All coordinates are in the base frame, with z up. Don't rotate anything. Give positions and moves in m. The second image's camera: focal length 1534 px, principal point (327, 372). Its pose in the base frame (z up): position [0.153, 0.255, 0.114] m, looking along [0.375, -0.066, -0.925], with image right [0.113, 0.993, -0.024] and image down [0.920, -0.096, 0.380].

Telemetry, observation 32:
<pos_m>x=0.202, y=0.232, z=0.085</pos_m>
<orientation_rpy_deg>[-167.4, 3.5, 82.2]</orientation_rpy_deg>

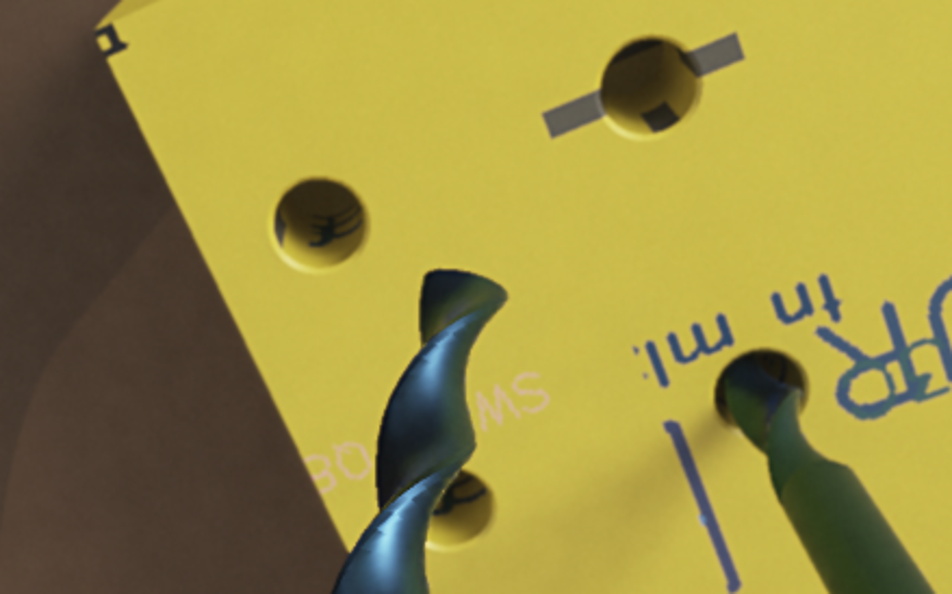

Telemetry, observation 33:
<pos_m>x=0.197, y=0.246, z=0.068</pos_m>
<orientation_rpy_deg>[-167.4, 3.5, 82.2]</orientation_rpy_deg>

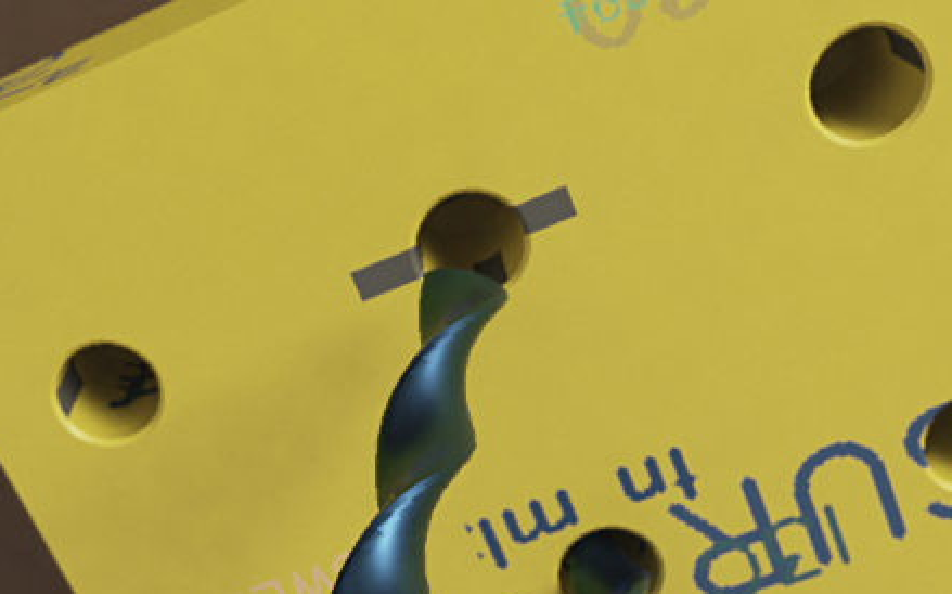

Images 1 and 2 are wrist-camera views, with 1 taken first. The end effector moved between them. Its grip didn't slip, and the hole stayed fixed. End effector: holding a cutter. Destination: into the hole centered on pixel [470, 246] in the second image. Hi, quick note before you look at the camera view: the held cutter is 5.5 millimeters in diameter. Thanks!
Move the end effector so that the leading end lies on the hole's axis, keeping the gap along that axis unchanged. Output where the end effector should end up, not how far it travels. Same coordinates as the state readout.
x=0.196, y=0.247, z=0.068
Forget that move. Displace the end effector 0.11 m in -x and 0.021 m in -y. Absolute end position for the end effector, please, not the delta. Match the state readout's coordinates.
x=0.087, y=0.225, z=0.068
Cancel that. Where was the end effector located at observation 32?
x=0.202, y=0.232, z=0.085
